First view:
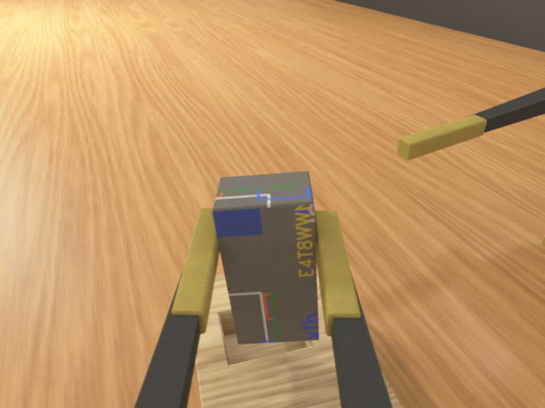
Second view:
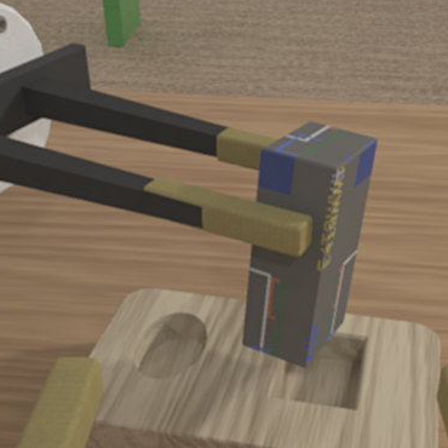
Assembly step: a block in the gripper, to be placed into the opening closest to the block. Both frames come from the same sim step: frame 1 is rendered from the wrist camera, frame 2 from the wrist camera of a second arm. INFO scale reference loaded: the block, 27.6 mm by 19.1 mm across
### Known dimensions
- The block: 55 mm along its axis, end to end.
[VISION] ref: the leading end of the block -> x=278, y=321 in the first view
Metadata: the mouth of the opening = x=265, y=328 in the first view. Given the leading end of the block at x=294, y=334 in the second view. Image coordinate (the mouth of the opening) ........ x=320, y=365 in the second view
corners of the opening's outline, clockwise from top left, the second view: x=290, y=327, x=365, y=337, x=354, y=407, x=270, y=395

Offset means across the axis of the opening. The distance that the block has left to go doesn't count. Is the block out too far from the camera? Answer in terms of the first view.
No

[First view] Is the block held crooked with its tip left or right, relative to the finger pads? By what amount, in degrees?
right, 6°
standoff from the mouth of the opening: 12.3 mm
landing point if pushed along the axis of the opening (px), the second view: x=292, y=367
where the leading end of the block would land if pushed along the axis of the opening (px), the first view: x=277, y=343

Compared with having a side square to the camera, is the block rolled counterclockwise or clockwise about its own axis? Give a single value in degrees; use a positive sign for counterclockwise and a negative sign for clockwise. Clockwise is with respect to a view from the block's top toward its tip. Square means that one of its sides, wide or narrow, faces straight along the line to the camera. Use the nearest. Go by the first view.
-5
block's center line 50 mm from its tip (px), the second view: x=319, y=163
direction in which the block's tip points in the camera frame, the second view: [-0.11, 0.82, 0.56]

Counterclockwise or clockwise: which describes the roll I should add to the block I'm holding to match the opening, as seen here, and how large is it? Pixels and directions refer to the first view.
Counterclockwise, 16°.
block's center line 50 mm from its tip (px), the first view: x=265, y=204
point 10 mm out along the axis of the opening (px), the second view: x=322, y=338
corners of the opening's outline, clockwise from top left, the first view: x=219, y=313, x=294, y=298, x=314, y=344, x=229, y=363

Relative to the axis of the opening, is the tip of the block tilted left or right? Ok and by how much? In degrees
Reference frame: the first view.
right, 6°

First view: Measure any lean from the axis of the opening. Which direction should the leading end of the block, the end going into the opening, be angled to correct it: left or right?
left
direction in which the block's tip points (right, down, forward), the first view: [0.09, 0.85, 0.52]

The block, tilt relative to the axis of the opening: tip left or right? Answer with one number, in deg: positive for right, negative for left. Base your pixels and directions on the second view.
-4

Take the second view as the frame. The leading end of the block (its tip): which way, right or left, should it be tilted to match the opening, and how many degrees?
Right, 4°
